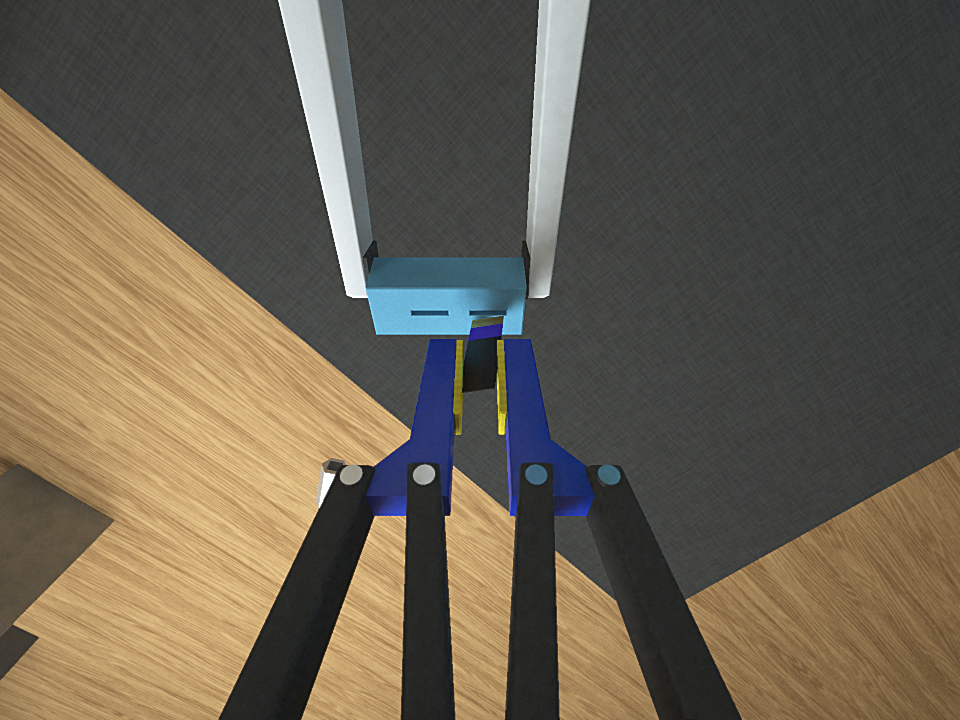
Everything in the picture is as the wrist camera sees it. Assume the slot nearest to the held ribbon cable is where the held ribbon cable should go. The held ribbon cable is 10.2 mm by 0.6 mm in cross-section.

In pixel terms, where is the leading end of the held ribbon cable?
[487, 318]
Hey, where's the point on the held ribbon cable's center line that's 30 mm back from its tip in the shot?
[476, 387]
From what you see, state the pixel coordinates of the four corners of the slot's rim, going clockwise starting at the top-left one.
[469, 310], [506, 310], [506, 315], [470, 315]
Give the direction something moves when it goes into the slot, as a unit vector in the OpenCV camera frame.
[0.00, -0.72, 0.69]
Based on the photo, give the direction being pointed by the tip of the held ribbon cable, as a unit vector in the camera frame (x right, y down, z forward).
[0.11, -0.65, 0.75]
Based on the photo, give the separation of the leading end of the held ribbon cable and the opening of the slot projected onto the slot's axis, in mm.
0.6 mm
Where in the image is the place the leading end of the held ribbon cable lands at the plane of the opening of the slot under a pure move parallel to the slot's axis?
[487, 317]
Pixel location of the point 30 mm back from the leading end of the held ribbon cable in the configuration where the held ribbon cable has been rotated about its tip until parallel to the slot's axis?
[489, 394]
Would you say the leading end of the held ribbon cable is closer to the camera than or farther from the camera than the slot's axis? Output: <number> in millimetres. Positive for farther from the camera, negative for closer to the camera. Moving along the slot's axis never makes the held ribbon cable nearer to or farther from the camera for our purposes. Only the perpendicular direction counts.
1.8
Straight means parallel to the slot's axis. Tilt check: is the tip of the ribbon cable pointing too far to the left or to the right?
right
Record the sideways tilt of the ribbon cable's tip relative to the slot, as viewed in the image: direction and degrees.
Right, 6°
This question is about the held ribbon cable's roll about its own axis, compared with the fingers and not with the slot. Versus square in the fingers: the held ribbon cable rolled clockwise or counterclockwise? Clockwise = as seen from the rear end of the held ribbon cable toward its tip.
Counterclockwise
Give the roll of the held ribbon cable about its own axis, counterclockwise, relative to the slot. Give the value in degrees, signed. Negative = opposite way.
16
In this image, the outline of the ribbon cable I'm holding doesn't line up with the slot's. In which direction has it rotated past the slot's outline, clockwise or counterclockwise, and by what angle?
Counterclockwise, 16°.
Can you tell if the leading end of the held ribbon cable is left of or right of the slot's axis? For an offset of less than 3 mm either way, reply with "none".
none
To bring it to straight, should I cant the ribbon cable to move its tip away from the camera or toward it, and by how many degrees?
Tip toward the camera, 5°
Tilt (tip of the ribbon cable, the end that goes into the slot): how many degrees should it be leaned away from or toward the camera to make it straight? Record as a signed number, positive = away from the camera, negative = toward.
-5°
